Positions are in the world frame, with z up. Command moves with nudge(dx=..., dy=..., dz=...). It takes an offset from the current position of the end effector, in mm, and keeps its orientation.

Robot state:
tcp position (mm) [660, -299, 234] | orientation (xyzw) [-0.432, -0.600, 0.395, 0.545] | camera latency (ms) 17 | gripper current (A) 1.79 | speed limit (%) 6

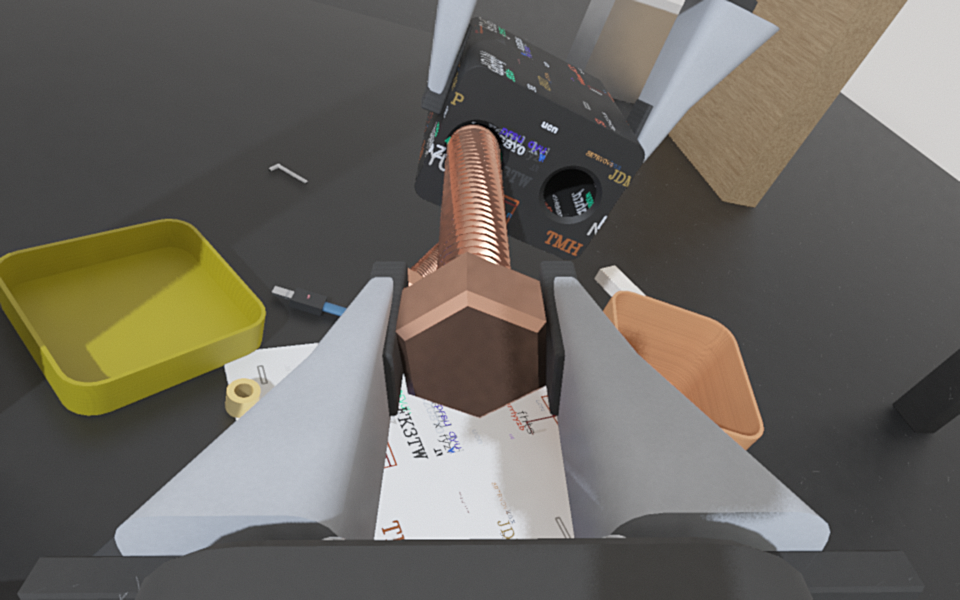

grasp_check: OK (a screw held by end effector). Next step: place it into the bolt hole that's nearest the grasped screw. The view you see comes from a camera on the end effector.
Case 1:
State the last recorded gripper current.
1.79 A
